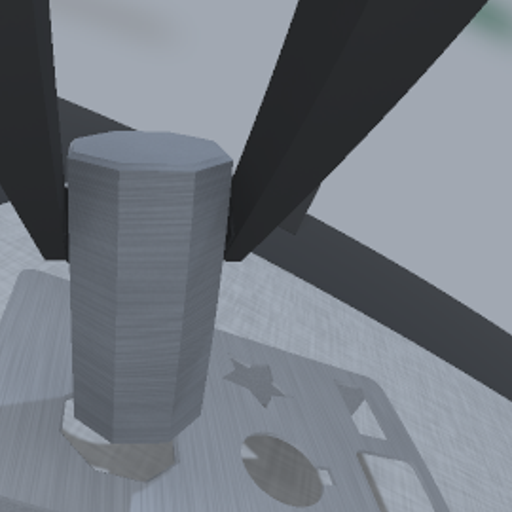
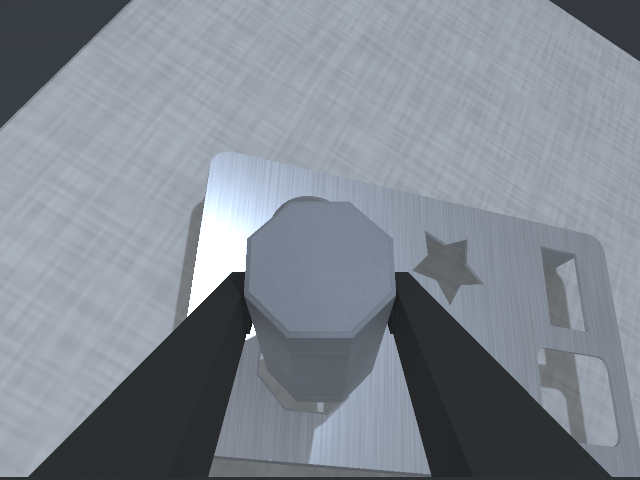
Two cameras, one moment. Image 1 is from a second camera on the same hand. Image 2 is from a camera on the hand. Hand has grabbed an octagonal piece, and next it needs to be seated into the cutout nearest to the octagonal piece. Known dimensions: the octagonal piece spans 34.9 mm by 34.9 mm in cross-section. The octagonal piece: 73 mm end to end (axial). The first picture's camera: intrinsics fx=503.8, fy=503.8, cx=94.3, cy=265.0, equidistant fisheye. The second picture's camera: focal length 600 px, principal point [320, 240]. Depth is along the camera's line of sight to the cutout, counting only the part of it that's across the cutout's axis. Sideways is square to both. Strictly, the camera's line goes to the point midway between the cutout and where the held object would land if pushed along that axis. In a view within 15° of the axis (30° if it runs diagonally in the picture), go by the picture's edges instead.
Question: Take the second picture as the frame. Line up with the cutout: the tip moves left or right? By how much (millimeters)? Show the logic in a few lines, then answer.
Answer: Tip at [320, 351], cutout at [309, 359]
Gap along the axis ≈ 11.5 mm
Pushed straight in, it lands at [309, 359]
Its miss has a component of 0.0 px right
Scale that way ≈ 2.66 px/mm
Offset = 0.0 / 2.66 = 0.0 mm
Answer: 0.0 mm

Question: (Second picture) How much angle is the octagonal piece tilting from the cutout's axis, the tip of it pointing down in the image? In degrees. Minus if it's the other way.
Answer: 1

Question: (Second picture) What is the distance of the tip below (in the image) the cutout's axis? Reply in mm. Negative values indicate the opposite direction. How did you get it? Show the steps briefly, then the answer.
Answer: Tip at [320, 351], cutout at [309, 359]
Gap along the axis ≈ 11.5 mm
Pushed straight in, it lands at [309, 359]
Its miss has a component of 0.0 px down in the image
Scale that way ≈ 2.76 px/mm
Offset = 0.0 / 2.76 = 0.0 mm
Answer: 0.0
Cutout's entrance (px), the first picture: [121, 429]
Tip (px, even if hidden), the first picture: [135, 403]
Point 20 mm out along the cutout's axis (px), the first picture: [147, 381]
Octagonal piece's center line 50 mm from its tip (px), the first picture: [144, 241]
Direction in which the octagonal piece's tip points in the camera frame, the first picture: [0.00, 0.90, 0.44]
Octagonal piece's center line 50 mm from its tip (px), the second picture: [320, 299]
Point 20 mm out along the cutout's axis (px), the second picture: [328, 345]
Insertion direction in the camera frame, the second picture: [-0.33, 0.40, 0.85]
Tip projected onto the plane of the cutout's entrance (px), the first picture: [121, 429]
